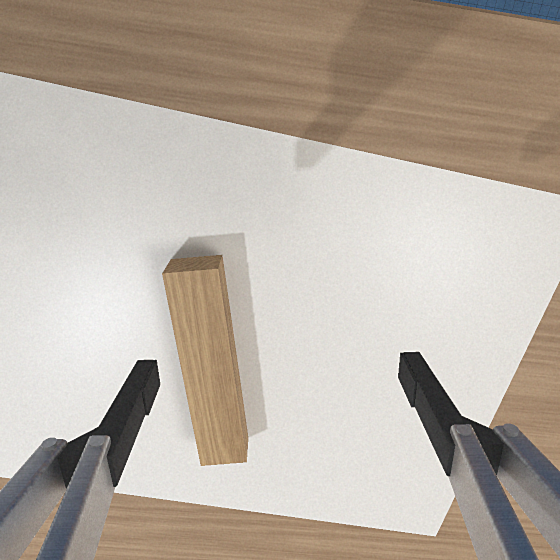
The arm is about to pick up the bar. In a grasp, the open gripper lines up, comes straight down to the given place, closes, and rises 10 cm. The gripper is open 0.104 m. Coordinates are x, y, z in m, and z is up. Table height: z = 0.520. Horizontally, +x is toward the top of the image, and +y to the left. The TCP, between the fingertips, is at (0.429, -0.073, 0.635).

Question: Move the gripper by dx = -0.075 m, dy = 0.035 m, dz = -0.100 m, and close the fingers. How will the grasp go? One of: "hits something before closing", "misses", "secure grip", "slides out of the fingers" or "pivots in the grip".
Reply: secure grip

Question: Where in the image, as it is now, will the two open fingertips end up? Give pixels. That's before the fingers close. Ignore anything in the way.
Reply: (153, 381) and (301, 377)

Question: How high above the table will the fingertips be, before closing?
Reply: 0.015 m

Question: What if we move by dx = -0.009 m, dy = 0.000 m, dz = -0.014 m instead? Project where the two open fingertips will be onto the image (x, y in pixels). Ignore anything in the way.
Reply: (167, 370) and (389, 363)

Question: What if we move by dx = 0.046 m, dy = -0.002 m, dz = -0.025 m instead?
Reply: (166, 252) and (400, 246)

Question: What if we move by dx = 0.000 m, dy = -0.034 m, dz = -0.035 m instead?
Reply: (241, 331) and (446, 325)

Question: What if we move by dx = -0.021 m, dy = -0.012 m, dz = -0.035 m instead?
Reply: (201, 367) and (399, 361)

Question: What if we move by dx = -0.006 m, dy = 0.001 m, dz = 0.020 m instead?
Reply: (146, 413) and (407, 405)

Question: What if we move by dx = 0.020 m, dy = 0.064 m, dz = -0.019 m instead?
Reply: (22, 313) and (251, 306)

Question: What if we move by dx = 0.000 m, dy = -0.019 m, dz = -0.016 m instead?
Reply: (208, 352) and (430, 345)

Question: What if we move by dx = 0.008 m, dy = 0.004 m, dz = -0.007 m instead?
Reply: (151, 347) and (387, 340)
